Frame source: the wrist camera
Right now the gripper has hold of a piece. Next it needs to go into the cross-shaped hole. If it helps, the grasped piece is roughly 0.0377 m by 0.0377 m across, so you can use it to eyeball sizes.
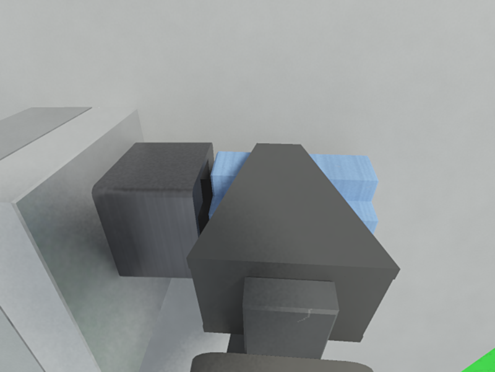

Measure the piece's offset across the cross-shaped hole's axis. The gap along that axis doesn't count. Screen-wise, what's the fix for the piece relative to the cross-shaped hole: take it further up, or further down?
Take it further down on the screen.
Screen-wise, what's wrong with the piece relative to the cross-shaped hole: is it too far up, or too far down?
It's too far up on the screen.
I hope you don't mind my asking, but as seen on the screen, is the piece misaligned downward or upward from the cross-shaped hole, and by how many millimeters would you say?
Upward, 4.6 mm
